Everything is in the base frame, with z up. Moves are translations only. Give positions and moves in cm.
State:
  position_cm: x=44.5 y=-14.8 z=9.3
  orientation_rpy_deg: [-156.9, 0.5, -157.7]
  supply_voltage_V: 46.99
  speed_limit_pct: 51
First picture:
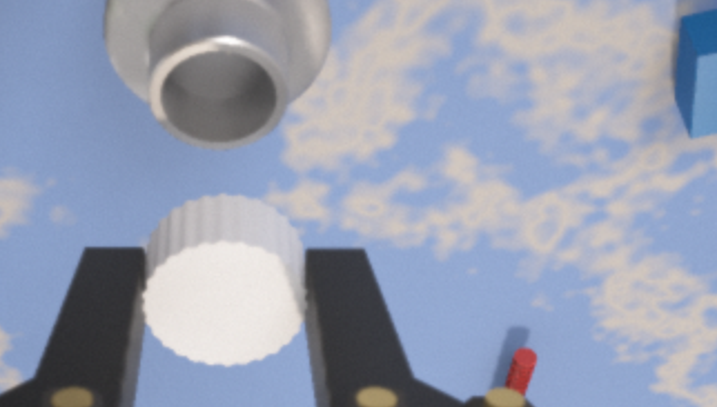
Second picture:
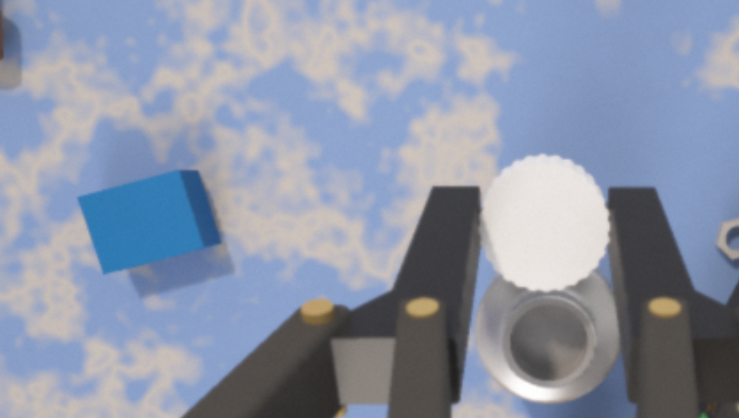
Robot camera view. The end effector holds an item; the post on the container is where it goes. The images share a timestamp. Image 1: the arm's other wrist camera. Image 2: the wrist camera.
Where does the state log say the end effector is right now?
x=44.5 y=-14.8 z=9.3
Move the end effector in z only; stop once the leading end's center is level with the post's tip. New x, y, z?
x=44.5 y=-14.8 z=8.7
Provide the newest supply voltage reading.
46.99 V
